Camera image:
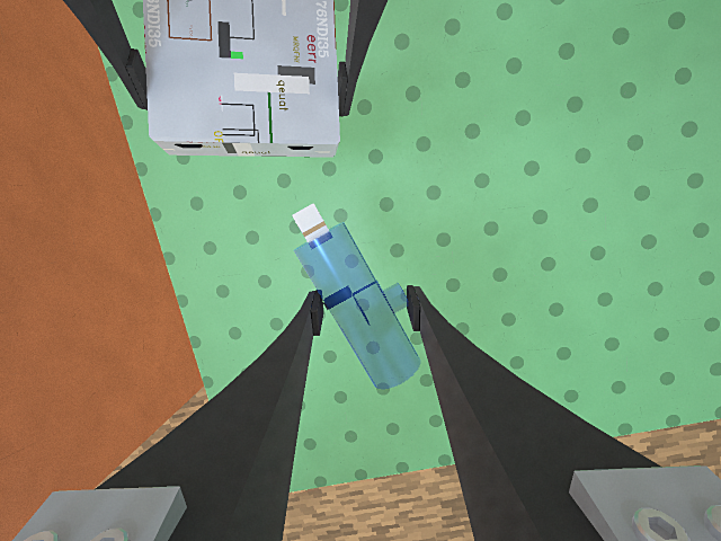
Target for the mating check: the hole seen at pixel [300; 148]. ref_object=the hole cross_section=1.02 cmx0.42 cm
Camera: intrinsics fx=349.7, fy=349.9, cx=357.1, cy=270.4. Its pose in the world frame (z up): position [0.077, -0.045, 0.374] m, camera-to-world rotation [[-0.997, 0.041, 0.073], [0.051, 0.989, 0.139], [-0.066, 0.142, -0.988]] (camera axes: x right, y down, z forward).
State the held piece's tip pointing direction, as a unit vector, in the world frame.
[0.43, -0.90, 0.09]

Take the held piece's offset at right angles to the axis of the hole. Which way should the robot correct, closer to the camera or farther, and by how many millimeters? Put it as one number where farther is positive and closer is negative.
+18.0 mm

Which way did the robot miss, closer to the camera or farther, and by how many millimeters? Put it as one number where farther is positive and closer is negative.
-18.0 mm

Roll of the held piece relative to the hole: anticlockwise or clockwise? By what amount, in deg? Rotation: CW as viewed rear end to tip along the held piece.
Anticlockwise, 11°

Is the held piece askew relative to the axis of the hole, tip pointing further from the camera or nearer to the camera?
Nearer

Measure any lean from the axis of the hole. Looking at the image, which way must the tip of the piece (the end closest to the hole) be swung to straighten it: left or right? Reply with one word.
right

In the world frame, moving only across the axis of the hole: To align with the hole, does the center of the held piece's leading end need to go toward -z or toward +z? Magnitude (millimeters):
-z, 17.4 mm

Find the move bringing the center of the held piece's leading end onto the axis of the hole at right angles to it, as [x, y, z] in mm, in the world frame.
[3.9, 2.3, -17.4]
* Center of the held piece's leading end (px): (303, 209)
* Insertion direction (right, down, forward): [-0.04, -1.00, -0.01]
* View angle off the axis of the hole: 71°
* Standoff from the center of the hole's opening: 28.5 mm
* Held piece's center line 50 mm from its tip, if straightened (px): (308, 345)
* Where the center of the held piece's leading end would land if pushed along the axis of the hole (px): (299, 131)
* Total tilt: 29°
